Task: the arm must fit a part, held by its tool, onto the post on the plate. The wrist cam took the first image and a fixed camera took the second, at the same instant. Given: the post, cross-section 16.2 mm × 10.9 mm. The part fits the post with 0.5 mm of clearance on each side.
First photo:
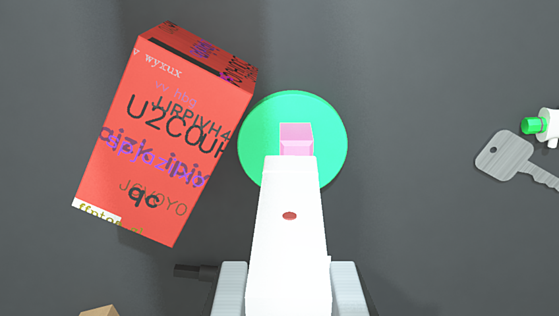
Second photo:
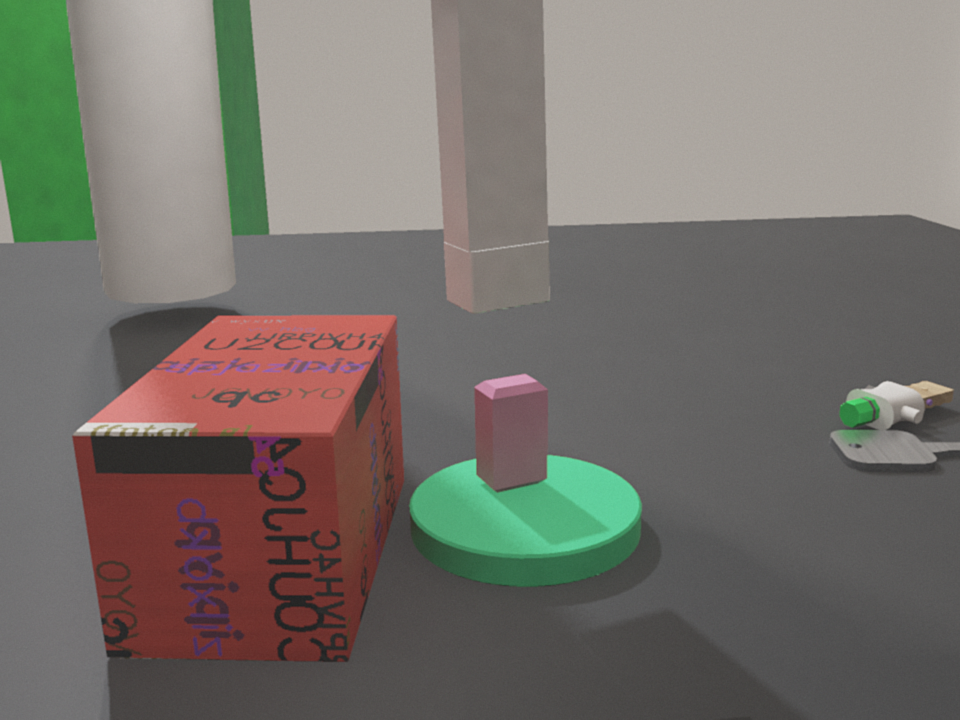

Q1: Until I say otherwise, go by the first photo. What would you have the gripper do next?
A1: Shift the part 3.5 mm right. Then push it straight on.
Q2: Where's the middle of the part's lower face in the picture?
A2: (290, 173)
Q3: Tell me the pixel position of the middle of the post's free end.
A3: (296, 152)
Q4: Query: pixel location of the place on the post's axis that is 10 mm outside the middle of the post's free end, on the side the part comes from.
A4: (297, 161)
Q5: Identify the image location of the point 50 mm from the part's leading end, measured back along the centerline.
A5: (289, 238)
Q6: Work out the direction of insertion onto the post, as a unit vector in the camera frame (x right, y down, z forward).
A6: [0.00, -0.42, 0.91]
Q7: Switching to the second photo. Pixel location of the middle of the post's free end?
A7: (510, 381)
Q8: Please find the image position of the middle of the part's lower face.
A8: (498, 300)
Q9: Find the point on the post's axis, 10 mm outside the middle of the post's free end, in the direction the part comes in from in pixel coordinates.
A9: (510, 344)
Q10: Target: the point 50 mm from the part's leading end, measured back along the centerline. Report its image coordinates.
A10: (490, 97)
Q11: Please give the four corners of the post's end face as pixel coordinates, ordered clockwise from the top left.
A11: (484, 381), (525, 374), (537, 381), (495, 388)
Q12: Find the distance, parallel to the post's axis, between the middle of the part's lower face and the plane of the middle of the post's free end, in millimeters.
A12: 22.3 mm
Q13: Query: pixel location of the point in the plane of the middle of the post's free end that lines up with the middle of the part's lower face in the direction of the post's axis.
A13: (499, 383)
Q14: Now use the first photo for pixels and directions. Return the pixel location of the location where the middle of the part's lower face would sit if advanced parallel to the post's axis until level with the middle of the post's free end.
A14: (289, 152)
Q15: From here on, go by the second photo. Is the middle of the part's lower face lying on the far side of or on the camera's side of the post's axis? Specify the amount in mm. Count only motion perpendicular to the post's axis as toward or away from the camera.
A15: Camera's side, 1.7 mm
